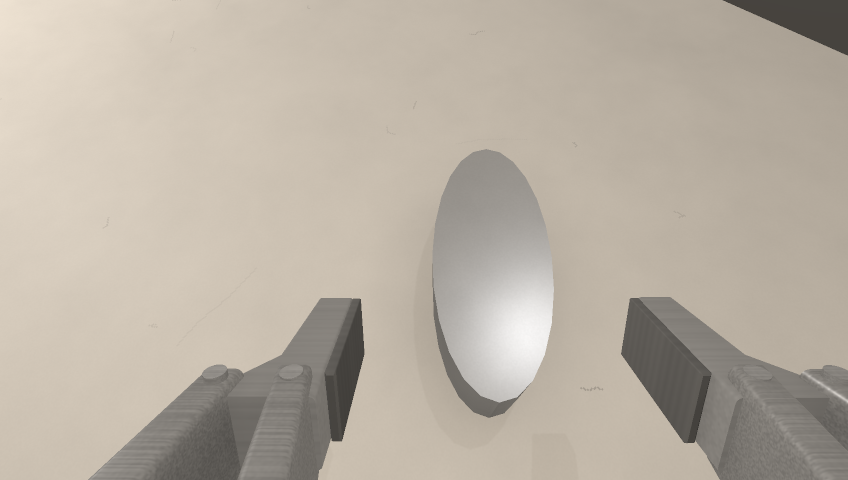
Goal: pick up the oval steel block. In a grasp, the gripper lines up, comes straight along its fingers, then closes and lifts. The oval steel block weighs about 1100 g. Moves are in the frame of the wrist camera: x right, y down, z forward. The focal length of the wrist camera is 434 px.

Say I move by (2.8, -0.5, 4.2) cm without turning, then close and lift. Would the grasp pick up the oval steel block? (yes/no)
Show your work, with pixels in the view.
Open fingertips: (450, 291) and (646, 290)
Their height above the table: 3.3 cm
Way in: a finger hits the oval steel block at (440, 323).
Answer: no

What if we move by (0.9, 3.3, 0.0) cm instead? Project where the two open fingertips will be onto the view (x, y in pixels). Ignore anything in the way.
(393, 442) and (655, 444)

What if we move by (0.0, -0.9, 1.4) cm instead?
(369, 290) and (604, 289)
